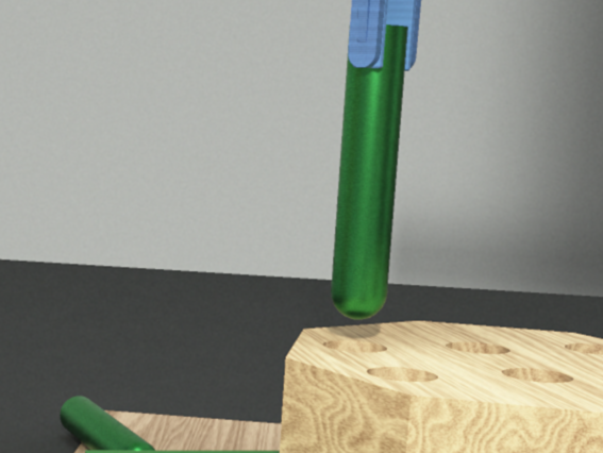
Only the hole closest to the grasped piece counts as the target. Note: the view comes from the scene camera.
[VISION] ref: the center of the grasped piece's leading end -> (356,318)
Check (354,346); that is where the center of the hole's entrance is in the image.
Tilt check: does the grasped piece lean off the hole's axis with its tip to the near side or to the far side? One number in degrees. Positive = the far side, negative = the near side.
0

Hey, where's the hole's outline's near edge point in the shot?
(354,352)

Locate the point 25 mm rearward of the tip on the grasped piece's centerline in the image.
(362,246)

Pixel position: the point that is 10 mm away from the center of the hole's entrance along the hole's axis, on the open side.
(357,317)

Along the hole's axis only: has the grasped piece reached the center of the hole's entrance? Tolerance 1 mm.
no

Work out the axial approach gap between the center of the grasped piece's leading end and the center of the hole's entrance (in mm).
10

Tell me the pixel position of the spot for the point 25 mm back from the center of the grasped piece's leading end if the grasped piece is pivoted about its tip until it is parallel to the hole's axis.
(362,246)

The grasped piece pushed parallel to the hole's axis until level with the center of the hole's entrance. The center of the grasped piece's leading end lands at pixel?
(354,346)

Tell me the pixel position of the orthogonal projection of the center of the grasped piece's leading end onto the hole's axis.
(356,318)
